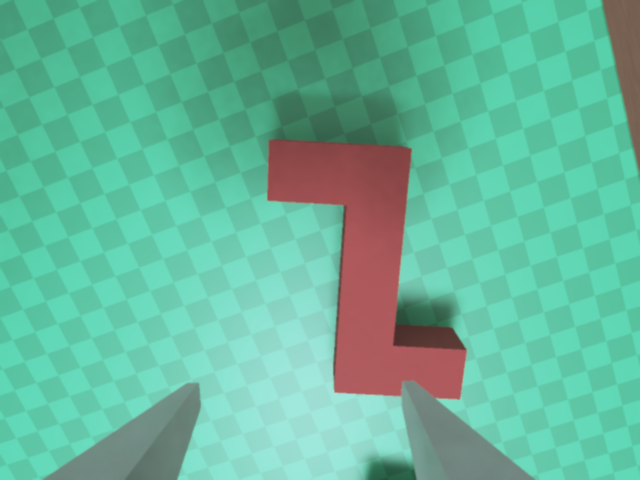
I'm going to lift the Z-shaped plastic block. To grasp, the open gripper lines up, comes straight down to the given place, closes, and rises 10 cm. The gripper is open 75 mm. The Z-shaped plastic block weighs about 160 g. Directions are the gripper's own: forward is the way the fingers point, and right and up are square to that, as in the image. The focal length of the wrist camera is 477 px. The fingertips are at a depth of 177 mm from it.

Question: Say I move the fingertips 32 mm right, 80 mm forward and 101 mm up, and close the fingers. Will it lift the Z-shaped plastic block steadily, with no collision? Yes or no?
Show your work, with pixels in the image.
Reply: Open fingertips: (293, 117) and (448, 115)
Their height above the table: 19 mm
Way in: clear.
Between the pads: nothing. They close 6 mm to the side of it.
Answer: No
